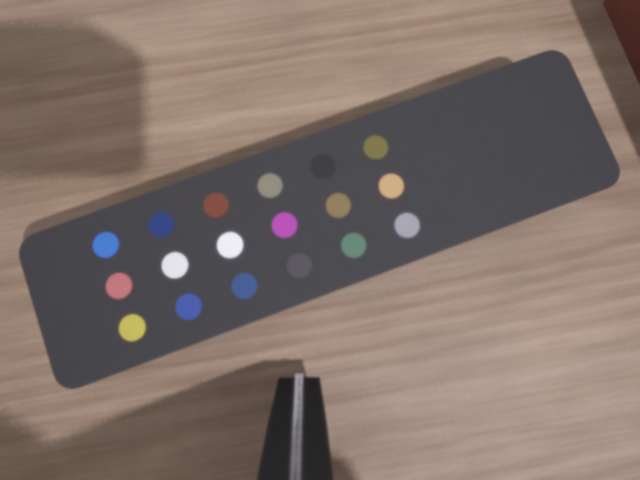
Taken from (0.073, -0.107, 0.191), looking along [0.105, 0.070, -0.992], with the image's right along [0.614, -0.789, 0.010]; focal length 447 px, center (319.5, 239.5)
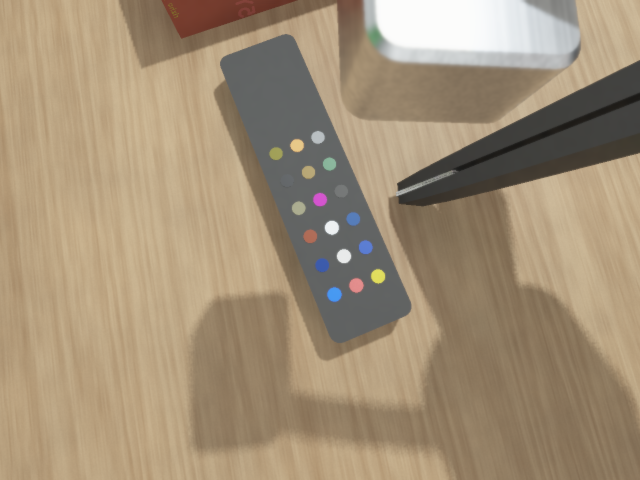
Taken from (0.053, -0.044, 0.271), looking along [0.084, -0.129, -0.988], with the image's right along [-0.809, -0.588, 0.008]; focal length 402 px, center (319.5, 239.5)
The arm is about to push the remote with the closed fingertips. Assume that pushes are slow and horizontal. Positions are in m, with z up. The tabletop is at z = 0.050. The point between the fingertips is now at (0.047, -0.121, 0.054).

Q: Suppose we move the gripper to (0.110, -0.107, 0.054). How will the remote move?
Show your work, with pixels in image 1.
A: The push goes from (300, 397) to (391, 202).
In image 1, it goes mostly up.
The center of mass is at (324, 216).
The push's line passes right of the center of mass.
Pushing up, right of the center of mass, turns it counterclockwise.
Answer: It slides, and turns counterclockwise by about 10° (seen from above).
